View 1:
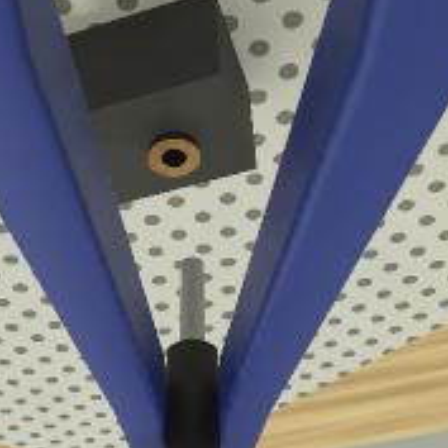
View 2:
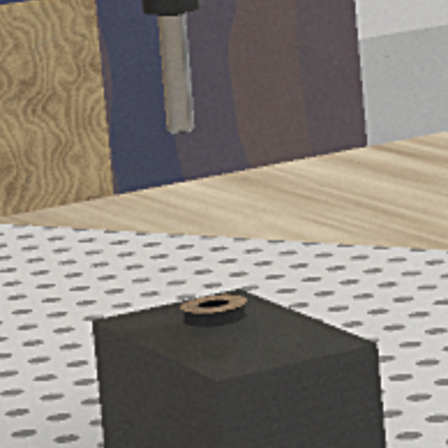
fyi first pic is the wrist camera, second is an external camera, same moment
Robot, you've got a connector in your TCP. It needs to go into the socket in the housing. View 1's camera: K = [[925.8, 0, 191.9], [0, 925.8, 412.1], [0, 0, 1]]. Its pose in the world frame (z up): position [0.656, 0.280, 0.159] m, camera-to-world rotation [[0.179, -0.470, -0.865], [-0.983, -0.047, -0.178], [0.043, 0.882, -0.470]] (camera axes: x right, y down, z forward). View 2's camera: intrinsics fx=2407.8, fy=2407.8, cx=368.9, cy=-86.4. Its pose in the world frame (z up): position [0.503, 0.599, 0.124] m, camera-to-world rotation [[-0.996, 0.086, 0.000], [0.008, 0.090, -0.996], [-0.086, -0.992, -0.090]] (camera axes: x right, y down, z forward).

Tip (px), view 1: [192, 261]
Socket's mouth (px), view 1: [174, 158]
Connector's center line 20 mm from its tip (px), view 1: [192, 363]
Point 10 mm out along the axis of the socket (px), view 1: [175, 200]
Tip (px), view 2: [181, 131]
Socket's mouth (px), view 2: [213, 304]
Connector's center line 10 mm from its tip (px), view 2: [175, 64]
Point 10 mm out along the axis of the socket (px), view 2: [207, 236]
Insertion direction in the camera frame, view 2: [0.09, 0.99, 0.09]
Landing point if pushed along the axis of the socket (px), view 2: [197, 302]
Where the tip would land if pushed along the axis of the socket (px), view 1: [186, 149]

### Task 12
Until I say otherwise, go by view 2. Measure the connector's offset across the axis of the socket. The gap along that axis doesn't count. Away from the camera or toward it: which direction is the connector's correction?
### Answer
Toward the camera.

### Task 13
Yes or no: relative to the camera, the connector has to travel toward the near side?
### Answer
Yes

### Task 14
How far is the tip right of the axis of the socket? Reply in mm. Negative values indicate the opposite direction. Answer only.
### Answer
-2

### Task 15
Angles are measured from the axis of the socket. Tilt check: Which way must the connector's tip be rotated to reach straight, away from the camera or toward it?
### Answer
The tip must be rotated 2.4° toward the camera.

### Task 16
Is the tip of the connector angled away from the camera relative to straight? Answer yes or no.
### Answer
yes
